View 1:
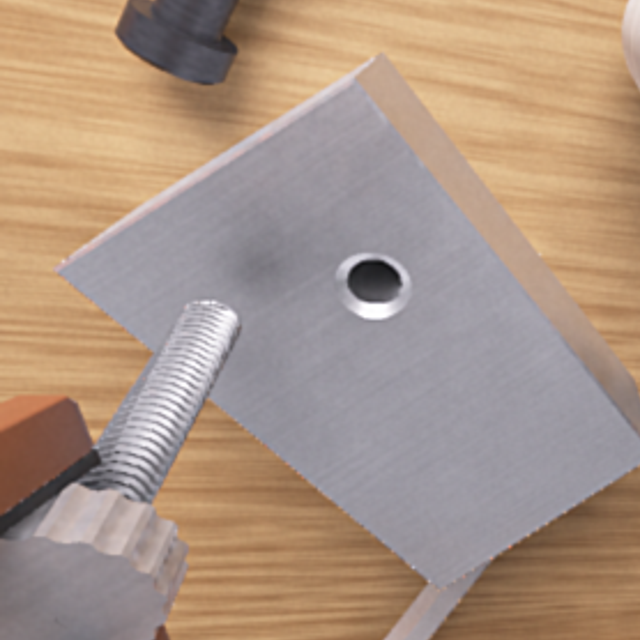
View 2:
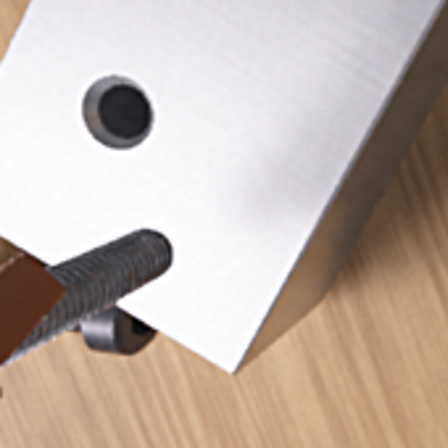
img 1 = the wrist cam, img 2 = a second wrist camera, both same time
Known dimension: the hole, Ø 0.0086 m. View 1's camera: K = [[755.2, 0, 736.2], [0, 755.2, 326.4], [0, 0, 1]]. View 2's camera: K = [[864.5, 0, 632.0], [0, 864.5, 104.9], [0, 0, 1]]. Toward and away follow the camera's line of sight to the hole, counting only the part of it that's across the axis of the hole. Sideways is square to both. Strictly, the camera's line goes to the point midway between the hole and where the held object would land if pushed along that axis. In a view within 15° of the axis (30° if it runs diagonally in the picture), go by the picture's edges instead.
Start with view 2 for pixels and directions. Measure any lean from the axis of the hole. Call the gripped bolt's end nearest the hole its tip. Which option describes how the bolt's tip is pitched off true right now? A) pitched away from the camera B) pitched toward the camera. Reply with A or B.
A
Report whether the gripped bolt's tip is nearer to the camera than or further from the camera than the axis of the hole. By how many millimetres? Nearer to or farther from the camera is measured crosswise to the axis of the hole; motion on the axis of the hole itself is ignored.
Nearer, 3 mm
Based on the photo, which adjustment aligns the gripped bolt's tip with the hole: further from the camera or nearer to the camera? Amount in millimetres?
Further, 3 mm
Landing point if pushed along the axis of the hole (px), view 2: (189, 233)
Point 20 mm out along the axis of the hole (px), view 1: (353, 339)
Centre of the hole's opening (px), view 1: (373, 285)
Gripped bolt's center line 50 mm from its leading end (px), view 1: (49, 601)
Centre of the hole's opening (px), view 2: (117, 113)
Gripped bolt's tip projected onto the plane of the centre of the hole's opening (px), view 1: (232, 295)
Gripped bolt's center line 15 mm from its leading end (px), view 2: (85, 284)
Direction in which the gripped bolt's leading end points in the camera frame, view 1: [-0.25, -0.54, 0.81]
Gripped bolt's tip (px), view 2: (148, 253)
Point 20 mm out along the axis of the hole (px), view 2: (14, 135)
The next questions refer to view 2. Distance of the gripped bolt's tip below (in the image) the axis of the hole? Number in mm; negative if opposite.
21
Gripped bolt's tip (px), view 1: (211, 322)
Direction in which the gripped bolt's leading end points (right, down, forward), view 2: [-0.04, -0.08, 1.00]
